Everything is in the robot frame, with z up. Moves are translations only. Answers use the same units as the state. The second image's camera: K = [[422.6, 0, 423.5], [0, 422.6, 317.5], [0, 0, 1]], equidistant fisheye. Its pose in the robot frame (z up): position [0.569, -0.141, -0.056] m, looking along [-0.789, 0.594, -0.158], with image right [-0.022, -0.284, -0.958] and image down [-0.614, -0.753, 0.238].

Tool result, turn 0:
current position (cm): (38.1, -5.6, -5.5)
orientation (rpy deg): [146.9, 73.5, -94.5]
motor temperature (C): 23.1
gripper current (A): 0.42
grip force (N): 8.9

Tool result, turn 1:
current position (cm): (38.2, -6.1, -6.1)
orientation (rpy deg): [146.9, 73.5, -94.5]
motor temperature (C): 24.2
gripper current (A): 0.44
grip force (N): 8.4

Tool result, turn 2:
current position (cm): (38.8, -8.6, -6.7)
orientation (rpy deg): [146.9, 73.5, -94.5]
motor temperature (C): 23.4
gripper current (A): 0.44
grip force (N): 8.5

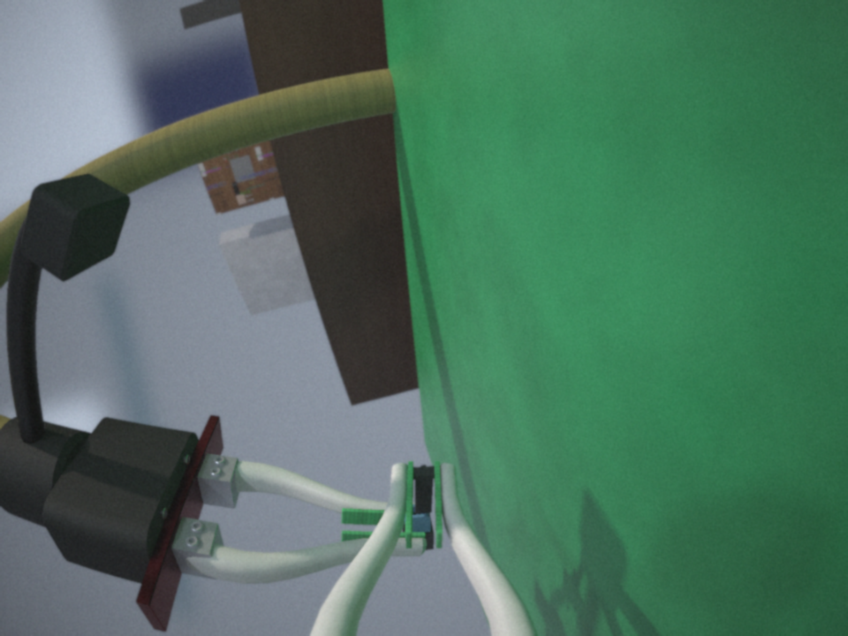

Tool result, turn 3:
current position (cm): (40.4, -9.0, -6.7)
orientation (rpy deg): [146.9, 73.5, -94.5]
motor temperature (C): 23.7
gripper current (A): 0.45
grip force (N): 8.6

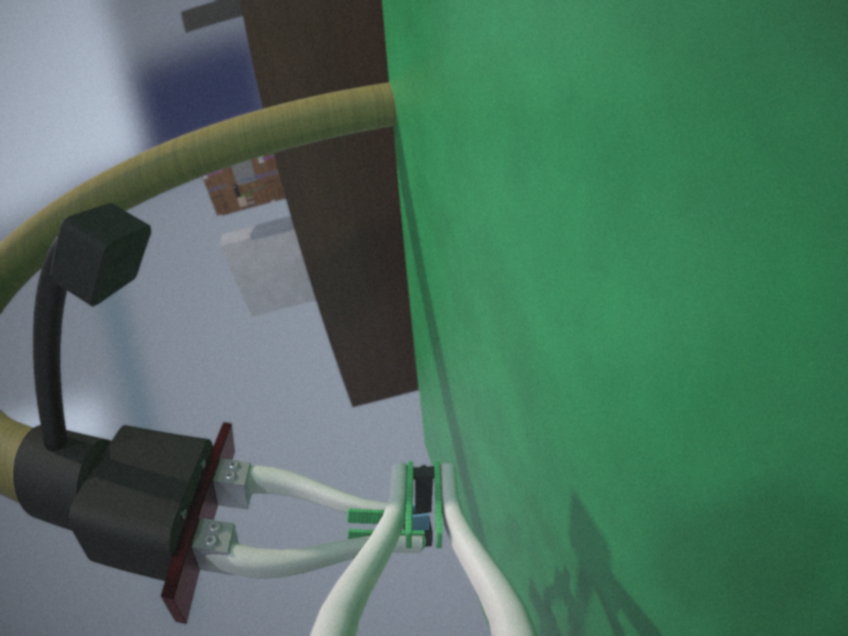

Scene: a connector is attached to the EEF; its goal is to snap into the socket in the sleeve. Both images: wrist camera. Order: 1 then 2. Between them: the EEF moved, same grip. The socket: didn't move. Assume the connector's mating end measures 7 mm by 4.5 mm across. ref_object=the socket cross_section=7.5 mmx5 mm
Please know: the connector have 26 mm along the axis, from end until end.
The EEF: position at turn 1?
(38.2, -6.1, -6.1)
